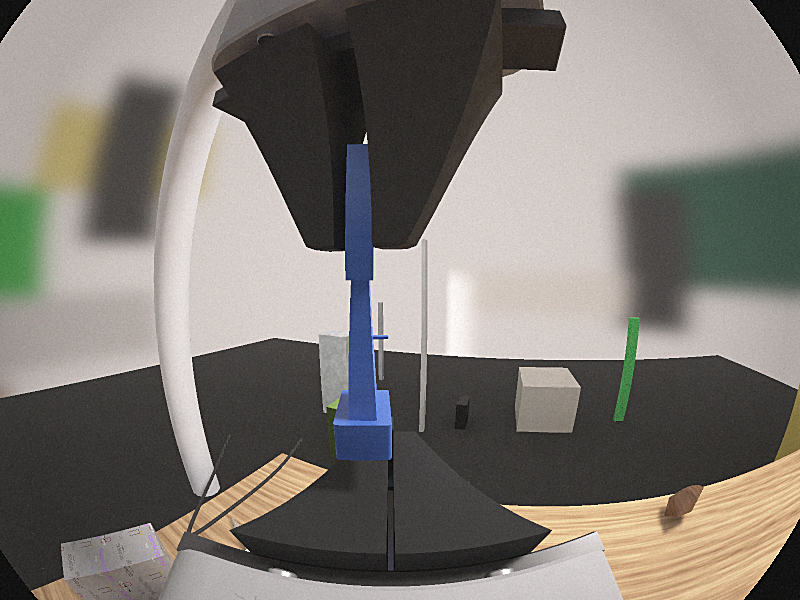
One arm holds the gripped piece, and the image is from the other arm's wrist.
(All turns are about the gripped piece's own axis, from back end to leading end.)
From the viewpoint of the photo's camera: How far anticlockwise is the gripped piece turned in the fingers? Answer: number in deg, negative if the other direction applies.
+21
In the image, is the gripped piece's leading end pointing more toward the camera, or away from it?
Away
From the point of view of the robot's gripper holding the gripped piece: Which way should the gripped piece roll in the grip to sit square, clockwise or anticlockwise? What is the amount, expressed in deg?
Clockwise, 21°
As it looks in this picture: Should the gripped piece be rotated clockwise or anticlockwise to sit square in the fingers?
Clockwise
